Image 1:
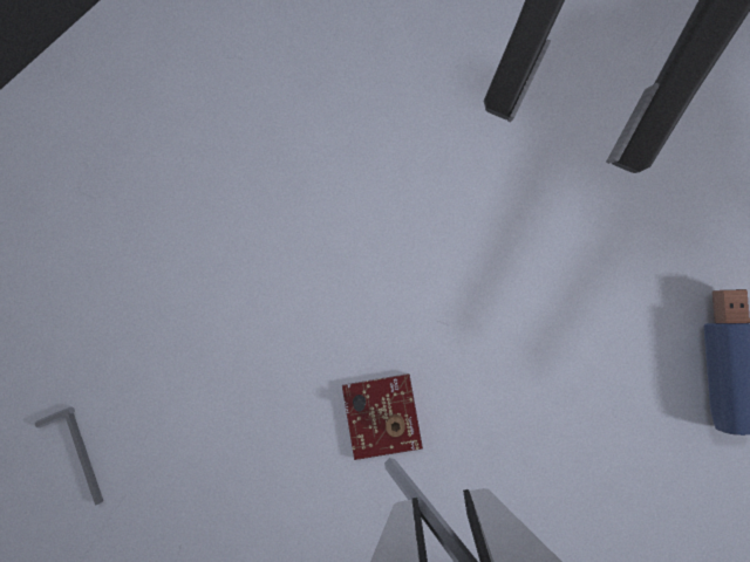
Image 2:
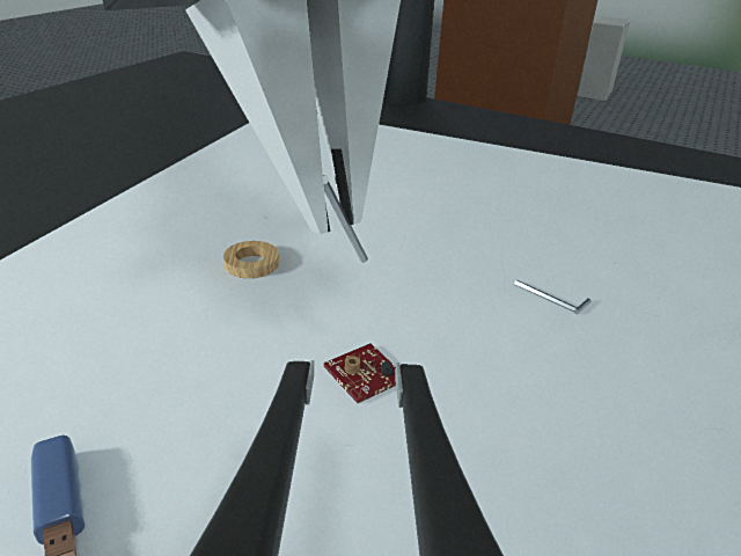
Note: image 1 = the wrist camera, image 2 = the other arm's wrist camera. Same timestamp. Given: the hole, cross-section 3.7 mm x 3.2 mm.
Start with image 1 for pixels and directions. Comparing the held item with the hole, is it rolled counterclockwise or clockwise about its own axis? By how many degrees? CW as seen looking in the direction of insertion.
Hard to tell from this view: somewhere between 11 degrees clockwise and 21 degrees counterclockwise. A closer look or another angle would help.
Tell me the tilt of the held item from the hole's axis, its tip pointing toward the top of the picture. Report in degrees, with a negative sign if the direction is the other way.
+9
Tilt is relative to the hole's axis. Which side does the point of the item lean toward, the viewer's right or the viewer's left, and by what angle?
The viewer's left, 23°
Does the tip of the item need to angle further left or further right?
Further right
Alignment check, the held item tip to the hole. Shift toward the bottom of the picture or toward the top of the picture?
down
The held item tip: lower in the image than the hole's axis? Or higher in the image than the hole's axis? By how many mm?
6.2 mm higher
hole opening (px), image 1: (395, 426)
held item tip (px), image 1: (389, 463)
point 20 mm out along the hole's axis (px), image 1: (395, 443)
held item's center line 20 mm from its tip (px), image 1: (430, 515)
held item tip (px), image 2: (364, 260)
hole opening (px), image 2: (352, 361)
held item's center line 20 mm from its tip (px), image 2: (343, 218)
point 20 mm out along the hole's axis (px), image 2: (353, 325)
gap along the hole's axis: 55.5 mm
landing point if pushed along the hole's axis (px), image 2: (360, 369)
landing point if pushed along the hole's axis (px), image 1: (391, 409)
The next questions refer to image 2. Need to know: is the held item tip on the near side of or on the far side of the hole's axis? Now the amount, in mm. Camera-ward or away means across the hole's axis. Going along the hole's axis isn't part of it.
5.1 mm to the near side
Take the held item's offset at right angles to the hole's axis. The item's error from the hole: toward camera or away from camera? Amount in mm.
Toward camera, 5.1 mm.
